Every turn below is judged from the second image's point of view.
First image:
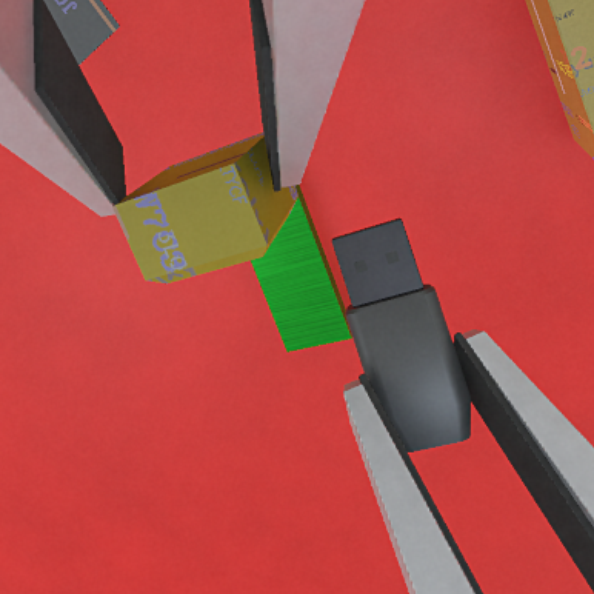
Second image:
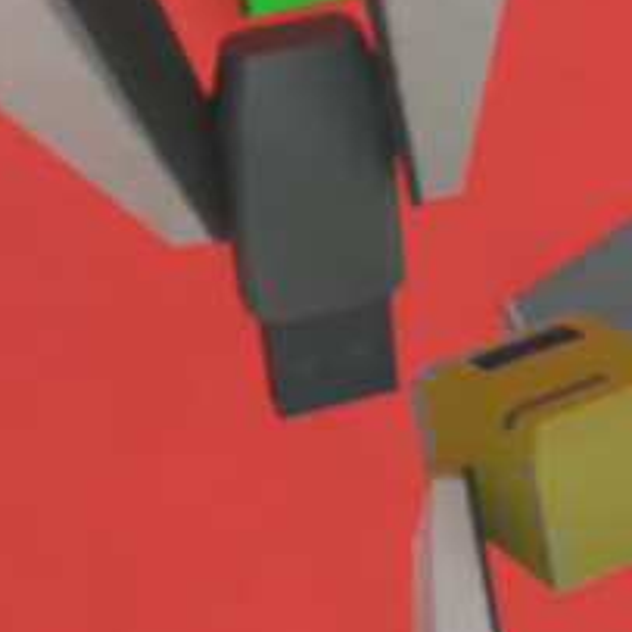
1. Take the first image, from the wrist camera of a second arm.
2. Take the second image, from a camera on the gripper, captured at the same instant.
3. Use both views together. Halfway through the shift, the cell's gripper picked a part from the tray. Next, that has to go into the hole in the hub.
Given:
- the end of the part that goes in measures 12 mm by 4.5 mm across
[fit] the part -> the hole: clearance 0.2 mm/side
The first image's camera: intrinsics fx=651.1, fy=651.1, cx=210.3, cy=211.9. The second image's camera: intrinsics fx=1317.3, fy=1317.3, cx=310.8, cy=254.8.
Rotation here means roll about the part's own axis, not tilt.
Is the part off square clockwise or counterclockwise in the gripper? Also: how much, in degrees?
counterclockwise, 14.4°
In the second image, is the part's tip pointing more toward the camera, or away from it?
away
